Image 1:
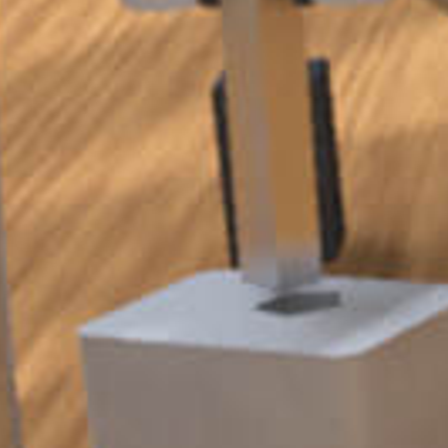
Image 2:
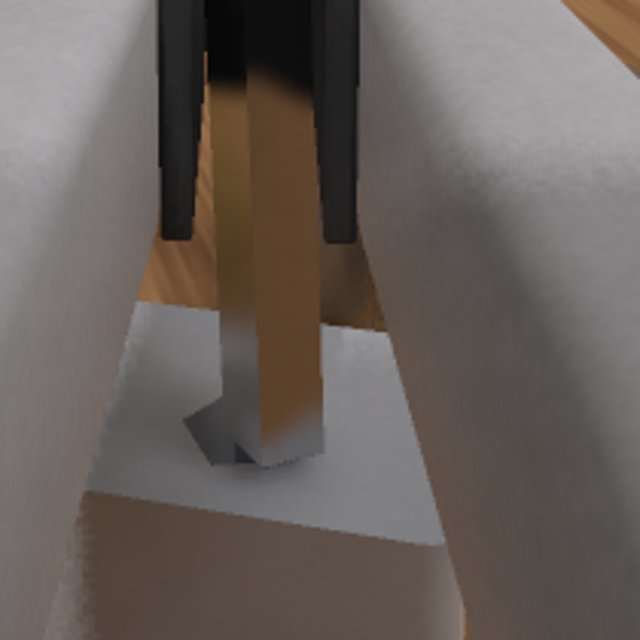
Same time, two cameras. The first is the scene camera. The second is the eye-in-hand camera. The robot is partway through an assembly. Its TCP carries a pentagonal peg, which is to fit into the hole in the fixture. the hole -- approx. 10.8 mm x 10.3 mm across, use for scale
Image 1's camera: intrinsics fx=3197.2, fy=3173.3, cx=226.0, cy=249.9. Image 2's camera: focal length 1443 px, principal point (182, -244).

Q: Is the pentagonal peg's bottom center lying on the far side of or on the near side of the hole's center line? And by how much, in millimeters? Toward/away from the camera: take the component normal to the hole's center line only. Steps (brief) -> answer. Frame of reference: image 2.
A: Image 2: bottom at (278, 434), hole at (242, 428)
Image 1: bottom at (282, 279), hole at (300, 303)
Let g be the gap along the axis, d the offset away from image 2's camera, and s the offset to the right in image 2
s ≈ 3.3 mm
In image 2 it looks -0.4 mm out along the axis: 0.79 g + 0.61 d - 0.01 s = -0.4
In image 1 it looks 3.0 mm out along the axis: 0.97 g - 0.23 d + 0.11 s = 3.0
Solving: g = 2.0 mm, d = -3.2 mm
Answer: 3.2 mm to the near side
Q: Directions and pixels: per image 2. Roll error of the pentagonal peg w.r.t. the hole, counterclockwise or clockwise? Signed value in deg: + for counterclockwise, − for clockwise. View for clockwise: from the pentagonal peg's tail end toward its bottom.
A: 10
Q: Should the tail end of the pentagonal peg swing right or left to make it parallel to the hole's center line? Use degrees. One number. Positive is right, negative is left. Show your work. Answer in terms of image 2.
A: Bottom at (278, 434)
30 mm back along its center line: (267, 124)
If it were straight, that would be at (279, 125)
The difference has a component of 12.7 px left
At about 11.78 px/mm, that's 12.7 / 11.78 = 1.1 mm
Its tail end leans asin(1.1 / 30) = 2° that way, so its bottom points right
Answer: 2
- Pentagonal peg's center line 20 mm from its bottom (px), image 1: (270, 110)
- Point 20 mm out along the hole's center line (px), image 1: (282, 133)
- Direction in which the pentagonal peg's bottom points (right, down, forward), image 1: [0.08, 0.96, 0.26]
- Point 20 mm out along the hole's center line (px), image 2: (241, 231)
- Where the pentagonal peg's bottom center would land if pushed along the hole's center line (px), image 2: (278, 453)
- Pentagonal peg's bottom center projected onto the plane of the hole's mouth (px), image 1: (284, 295)
